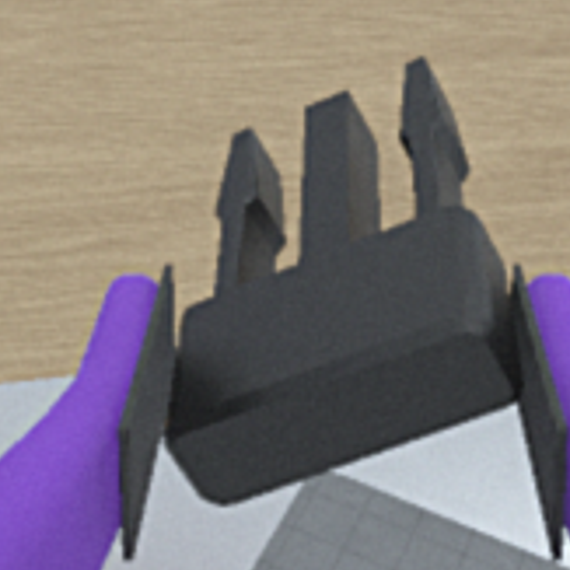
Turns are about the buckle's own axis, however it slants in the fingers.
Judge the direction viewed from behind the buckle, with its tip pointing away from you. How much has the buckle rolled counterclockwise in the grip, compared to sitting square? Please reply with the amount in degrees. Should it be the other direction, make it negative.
26
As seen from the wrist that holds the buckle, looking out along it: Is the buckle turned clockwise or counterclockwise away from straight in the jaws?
Counterclockwise
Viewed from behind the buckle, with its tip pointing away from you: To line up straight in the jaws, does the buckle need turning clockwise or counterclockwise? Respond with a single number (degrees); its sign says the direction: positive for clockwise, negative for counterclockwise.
26
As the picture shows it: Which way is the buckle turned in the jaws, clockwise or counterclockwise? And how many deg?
Counterclockwise, 26 degrees
